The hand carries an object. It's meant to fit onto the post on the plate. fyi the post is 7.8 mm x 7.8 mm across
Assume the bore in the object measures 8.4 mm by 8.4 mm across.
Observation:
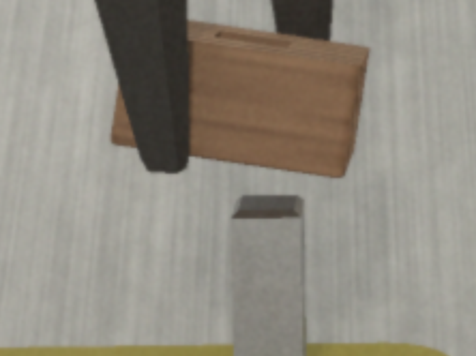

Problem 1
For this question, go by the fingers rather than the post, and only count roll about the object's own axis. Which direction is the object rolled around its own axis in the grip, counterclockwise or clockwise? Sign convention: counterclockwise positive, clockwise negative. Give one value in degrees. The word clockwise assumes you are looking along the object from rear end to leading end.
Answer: 22.5
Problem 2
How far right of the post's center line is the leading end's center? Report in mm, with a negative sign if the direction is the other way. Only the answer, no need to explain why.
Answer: -3
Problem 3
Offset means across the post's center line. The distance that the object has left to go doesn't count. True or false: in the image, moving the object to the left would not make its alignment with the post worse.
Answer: False
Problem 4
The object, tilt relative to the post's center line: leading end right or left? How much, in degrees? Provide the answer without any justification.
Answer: 9.6 deg left
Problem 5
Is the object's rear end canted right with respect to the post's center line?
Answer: Yes
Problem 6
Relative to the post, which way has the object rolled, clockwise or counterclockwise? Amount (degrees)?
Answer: 1.3 deg clockwise
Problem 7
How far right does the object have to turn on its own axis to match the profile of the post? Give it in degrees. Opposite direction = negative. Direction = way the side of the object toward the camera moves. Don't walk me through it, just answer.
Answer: 1.3
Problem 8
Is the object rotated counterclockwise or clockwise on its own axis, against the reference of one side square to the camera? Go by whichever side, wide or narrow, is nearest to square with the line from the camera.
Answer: Clockwise
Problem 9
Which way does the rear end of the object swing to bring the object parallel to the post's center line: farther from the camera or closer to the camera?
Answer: Closer
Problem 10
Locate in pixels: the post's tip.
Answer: (267, 202)
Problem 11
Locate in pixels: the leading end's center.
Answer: (236, 147)
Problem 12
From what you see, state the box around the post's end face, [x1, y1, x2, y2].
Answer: [238, 194, 296, 209]
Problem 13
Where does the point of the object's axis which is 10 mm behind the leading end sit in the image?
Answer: (250, 60)
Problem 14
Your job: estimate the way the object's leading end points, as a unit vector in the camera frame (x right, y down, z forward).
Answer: [-0.15, 0.99, 0.01]
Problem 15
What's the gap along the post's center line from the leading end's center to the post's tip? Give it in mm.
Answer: 6 mm
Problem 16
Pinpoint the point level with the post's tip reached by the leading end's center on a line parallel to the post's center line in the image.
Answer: (237, 197)
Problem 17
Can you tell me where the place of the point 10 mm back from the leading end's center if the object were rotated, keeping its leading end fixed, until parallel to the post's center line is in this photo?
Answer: (235, 61)
